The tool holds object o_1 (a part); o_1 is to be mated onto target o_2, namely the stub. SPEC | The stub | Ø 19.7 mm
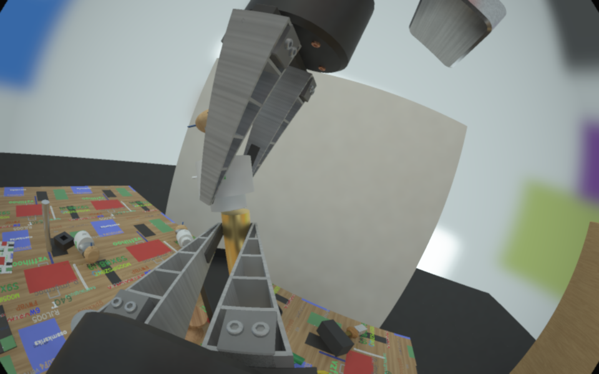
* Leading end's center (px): (229,208)
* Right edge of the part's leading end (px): (247,206)
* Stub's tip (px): (235,211)
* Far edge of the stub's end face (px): (234,208)
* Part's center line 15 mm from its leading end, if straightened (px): (227,186)
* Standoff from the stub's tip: 2.9 mm
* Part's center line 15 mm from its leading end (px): (225,186)
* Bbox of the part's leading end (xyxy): [211, 205, 247, 212]
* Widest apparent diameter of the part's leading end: 36 px
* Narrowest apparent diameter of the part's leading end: 5 px
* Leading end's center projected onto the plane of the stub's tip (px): (229,212)
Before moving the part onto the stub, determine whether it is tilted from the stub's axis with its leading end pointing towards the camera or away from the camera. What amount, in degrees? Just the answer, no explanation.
Towards, 4.9°
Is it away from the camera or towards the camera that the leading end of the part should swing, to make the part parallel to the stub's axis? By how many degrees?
Away, 4.9°
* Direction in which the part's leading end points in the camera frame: [0.11, 0.99, 0.07]
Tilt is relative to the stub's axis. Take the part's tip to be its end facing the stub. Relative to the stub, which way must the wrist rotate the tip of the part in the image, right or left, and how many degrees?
Left, 3.7 degrees
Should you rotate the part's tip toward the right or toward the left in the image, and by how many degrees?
Toward the left, 3.7°
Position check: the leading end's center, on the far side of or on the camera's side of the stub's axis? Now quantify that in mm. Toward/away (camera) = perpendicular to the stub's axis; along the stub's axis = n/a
Can't tell exactly from this view: probably between 5.0 mm to the camera's side and 7.0 mm to the far side. I'd look again from closer, or from another side.
